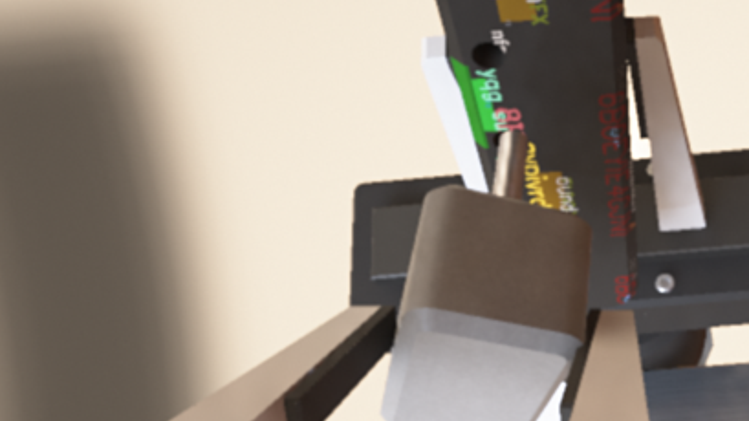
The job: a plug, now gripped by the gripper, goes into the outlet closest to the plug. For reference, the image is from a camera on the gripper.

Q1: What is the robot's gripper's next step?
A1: Tilt the plug's back end 5 degrees right and 3 degrees closer to the camera, pivoting on its tip. Turn it 21 degrees counterclockwise, as seen from its back end. Move the plug 1.0 mm left and 4.9 mm closer to the camera. Then slide it straight in.

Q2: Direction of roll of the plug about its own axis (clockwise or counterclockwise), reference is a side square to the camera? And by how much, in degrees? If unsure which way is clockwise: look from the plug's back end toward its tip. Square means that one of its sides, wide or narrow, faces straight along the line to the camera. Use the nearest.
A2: Clockwise, 7 degrees

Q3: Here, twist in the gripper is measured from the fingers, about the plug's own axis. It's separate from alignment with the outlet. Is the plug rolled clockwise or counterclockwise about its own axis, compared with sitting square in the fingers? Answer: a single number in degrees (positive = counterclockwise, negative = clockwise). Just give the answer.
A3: -21

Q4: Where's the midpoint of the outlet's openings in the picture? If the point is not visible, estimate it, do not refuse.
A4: (499, 101)

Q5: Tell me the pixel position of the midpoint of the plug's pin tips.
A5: (502, 174)

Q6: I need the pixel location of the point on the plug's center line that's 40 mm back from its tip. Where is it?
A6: (471, 396)

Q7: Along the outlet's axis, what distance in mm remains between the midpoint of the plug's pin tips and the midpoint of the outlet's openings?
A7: 11.6 mm

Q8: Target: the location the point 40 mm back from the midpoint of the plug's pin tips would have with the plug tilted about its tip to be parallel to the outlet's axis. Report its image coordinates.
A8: (495, 392)

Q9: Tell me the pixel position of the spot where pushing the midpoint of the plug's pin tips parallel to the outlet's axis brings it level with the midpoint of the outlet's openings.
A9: (504, 122)
